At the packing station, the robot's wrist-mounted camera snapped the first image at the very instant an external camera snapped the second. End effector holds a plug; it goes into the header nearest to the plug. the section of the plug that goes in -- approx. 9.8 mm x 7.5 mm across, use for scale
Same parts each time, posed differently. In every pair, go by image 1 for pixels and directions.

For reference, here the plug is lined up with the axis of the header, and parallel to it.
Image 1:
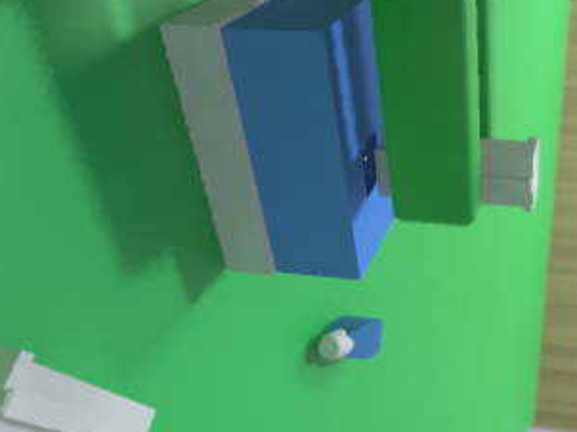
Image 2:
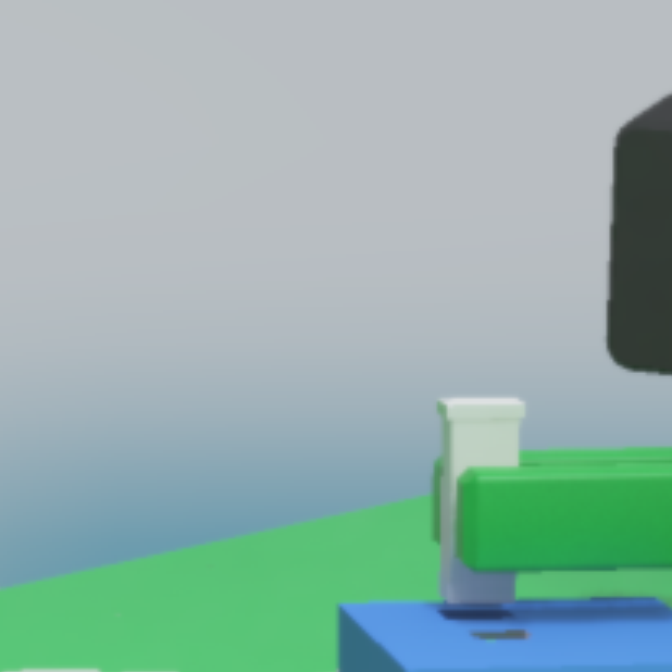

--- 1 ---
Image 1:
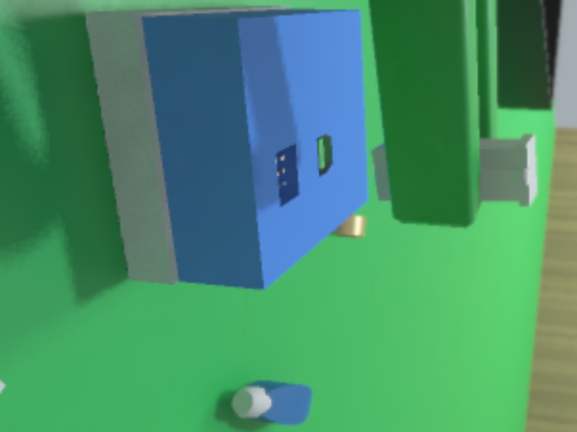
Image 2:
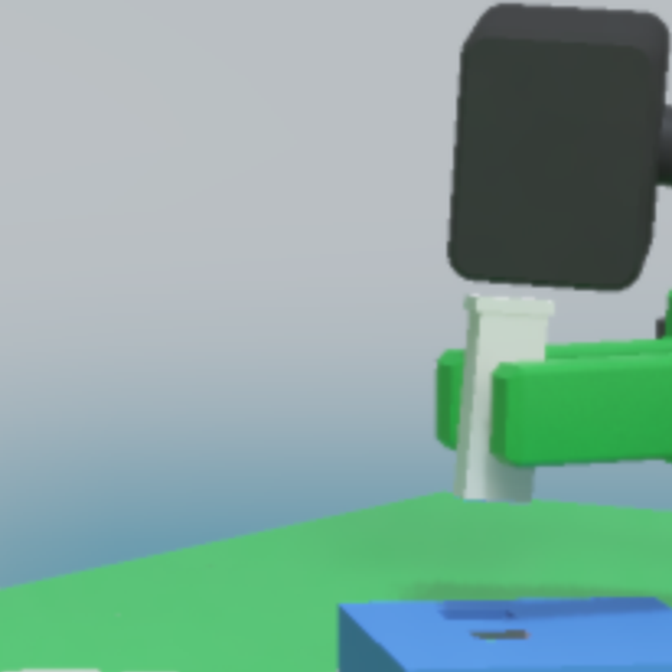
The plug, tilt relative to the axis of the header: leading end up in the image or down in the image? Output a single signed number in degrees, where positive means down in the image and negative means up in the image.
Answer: 3.4

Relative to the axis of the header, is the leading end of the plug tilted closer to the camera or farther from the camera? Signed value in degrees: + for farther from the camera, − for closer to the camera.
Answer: 4.7

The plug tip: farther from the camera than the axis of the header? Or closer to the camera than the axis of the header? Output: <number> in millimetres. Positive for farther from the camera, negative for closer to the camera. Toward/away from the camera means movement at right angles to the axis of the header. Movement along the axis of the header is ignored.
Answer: 3.4

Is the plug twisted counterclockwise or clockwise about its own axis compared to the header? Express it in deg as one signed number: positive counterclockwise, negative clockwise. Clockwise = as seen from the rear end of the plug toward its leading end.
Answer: 1.5

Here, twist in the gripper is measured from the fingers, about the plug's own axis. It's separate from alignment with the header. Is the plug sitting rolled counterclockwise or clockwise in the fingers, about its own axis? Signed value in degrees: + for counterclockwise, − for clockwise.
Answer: -12.0

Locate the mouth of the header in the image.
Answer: [288, 174]

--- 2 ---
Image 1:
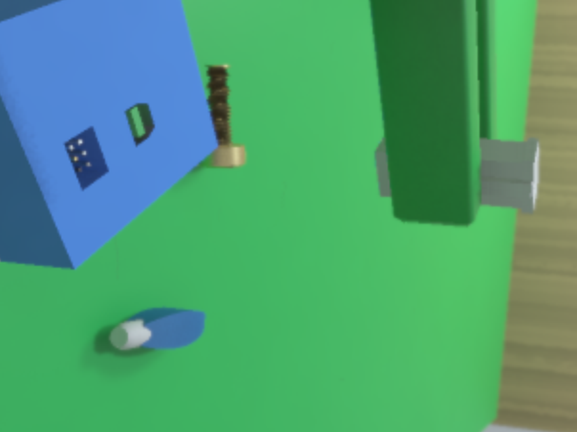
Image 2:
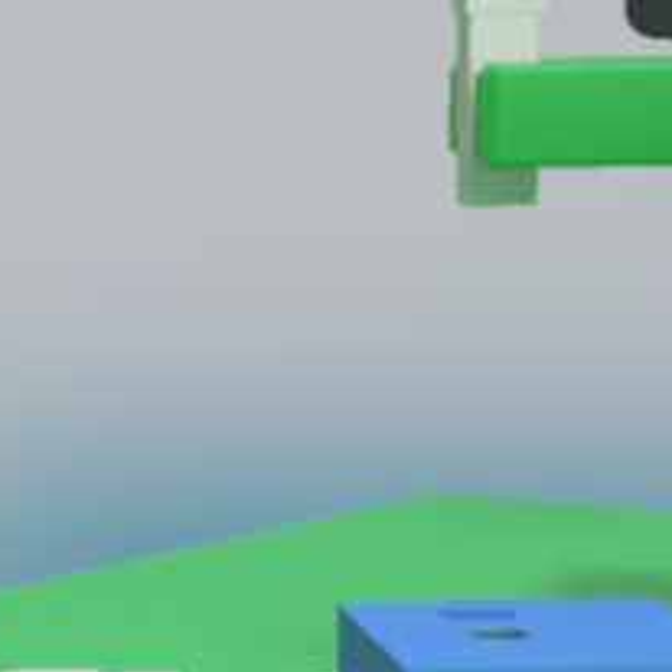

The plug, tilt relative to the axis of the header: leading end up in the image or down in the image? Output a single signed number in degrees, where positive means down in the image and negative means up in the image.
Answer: -0.5

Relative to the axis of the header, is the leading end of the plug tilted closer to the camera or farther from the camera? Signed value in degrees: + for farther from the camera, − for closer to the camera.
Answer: -0.8

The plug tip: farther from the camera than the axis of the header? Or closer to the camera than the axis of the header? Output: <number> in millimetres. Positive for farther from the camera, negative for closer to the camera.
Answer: 3.6

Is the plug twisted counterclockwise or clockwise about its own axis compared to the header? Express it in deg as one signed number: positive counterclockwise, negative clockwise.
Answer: 3.5

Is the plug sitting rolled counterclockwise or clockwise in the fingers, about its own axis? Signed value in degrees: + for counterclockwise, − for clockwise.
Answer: 3.5

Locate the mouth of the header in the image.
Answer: [87, 158]
